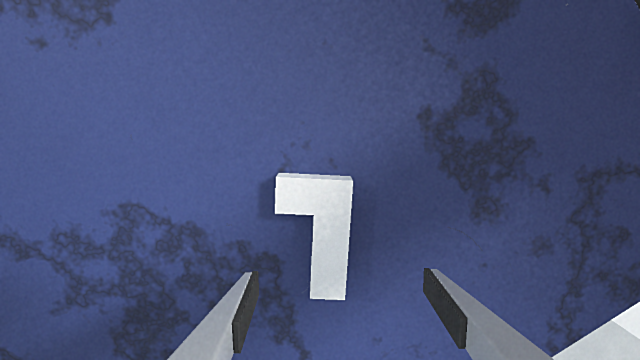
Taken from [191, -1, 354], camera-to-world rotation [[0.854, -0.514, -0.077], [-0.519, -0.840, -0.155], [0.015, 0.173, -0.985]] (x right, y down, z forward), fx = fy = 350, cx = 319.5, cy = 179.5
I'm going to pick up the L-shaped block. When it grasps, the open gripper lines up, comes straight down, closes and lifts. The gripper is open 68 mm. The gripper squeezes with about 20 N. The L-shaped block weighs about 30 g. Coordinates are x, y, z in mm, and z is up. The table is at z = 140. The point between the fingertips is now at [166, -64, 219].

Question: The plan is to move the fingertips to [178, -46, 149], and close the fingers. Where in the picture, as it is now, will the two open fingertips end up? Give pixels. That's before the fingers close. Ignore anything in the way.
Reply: [277, 195] and [390, 194]

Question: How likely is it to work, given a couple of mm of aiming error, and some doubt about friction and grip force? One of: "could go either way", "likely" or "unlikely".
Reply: could go either way

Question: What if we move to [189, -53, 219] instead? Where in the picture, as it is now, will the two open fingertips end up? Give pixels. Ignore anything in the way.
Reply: [291, 235] and [459, 232]

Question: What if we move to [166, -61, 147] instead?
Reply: [275, 225] and [385, 223]

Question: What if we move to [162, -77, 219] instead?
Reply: [266, 313] and [428, 310]

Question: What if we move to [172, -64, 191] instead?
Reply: [277, 251] and [416, 248]

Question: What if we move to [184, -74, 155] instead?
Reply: [309, 231] and [423, 230]

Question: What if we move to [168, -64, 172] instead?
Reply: [274, 241] and [399, 239]

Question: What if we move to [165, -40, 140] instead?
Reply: [256, 195] and [365, 194]
